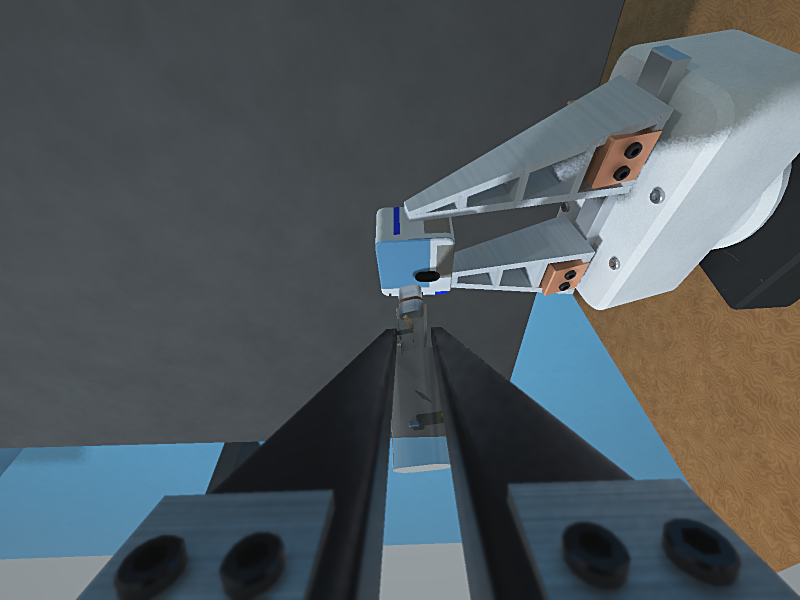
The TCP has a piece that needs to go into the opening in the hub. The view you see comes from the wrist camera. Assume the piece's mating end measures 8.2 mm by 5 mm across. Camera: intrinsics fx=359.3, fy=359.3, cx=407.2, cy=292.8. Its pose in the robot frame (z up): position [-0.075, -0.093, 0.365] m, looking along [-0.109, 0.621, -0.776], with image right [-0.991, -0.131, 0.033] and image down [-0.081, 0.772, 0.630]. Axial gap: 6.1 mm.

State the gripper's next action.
Tilt the piece's rear end 3.0 deg to the near side, pivoting on its leading end. Turn it 16.7 deg clockwise, as seen from its rear end. Shift the piece 6.5 mm right and 1.1 mm to the far side. Then slide it straight in.
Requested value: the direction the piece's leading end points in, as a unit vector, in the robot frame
[0.06, -0.28, -0.96]
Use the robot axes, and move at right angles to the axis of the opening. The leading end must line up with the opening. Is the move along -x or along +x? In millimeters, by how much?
-x, 6.6 mm
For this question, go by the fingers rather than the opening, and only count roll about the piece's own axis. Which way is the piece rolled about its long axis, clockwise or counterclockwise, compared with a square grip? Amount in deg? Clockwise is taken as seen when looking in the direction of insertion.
counterclockwise, 16.6 deg
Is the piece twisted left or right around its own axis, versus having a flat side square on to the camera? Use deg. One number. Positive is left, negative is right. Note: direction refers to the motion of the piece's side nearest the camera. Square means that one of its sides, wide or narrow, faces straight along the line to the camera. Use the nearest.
16.0
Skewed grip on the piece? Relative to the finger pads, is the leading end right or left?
left
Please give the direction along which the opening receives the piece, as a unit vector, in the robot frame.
[0.02, -0.24, -0.97]
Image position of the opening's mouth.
(427, 276)
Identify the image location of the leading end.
(409, 289)
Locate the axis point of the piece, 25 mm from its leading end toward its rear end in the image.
(414, 355)
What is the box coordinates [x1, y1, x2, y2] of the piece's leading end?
[399, 284, 420, 293]
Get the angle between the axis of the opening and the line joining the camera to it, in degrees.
50.4 deg
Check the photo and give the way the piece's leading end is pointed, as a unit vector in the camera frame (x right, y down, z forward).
[-0.05, -0.83, 0.56]
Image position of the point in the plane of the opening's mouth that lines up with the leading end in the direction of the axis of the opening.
(409, 275)
